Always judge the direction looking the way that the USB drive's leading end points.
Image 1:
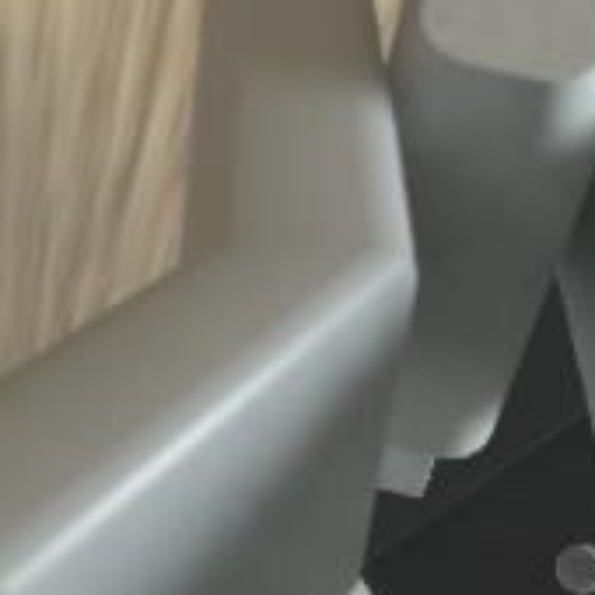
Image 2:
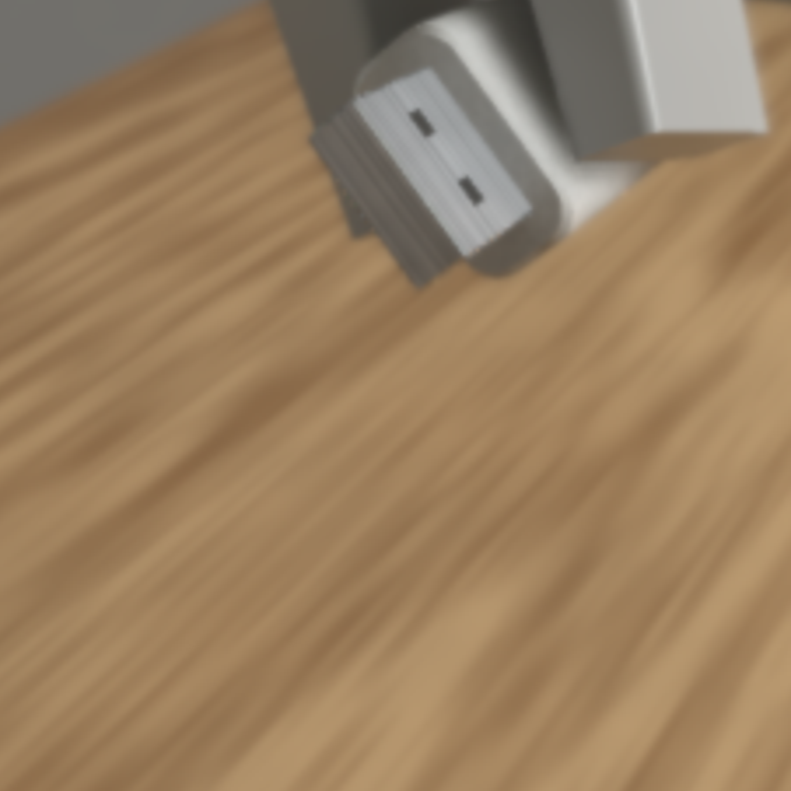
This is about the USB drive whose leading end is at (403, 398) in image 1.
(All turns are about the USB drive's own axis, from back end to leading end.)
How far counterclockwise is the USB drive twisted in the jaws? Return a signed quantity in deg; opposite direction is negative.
-16
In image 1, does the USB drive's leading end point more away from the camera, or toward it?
away
